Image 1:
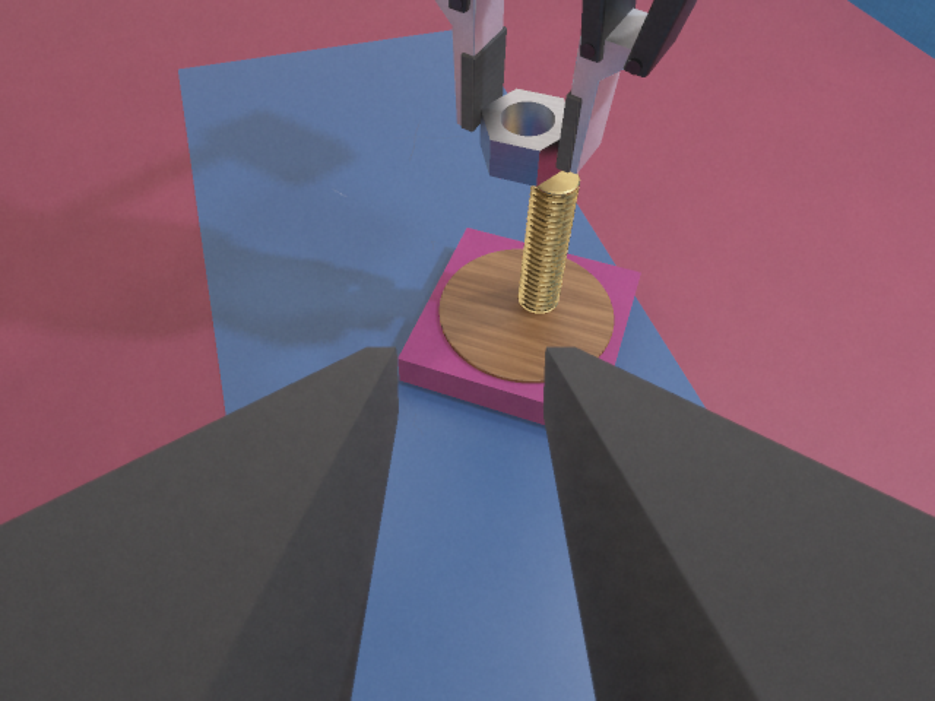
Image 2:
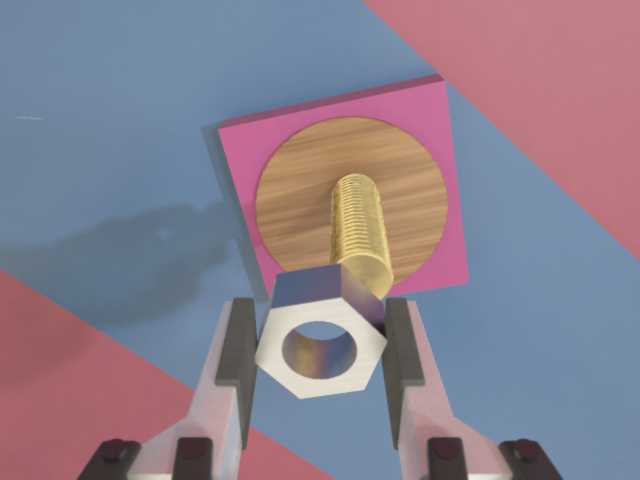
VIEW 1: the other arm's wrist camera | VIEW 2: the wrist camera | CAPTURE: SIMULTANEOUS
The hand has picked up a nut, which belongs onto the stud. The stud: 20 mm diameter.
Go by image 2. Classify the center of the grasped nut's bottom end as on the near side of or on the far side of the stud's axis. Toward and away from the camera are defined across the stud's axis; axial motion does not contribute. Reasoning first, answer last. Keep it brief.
Image 2: leading end at [321, 312], stud at [361, 281]
Image 1: leading end at [525, 155], stud at [556, 177]
Let g be the gap along the axis, d the offset away from image 2's camera, and s the offset to the right in image 2
s ≈ -12.0 mm
In image 2 it looks 8.5 mm out along the axis: 0.5 g + 0.86 d + 0.06 s = 8.5
In image 1 it looks 6.7 mm out along the axis: 0.79 g - 0.57 d - 0.22 s = 6.7
Solving: g = 9.1 mm, d = 5.4 mm
Answer: far side
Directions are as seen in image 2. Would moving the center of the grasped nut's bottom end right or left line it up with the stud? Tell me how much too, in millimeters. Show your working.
Leading end at [321, 312], stud at [361, 281]
Gap along the axis ≈ 9.1 mm
Pushed straight on, it lands at [322, 296]
Its miss has a component of 39.2 px left
Scale that way ≈ 3.26 px/mm
Offset = 39.2 / 3.26 = 12.0 mm
Answer: 12.0 mm right
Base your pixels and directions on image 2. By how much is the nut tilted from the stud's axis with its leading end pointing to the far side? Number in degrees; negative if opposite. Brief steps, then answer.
If it were straight, the nut would be seen about 34° from end-on
It's seen about 37° from end-on
Its back end leans 37 - 34 = 3° to the far side, so its leading end points to the near side
Answer: -3
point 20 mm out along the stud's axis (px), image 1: [562, 134]
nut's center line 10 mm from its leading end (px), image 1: [526, 134]
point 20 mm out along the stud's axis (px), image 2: [363, 318]
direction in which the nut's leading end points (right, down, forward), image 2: [0.03, -0.49, 0.87]
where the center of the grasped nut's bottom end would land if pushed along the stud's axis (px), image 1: [523, 174]
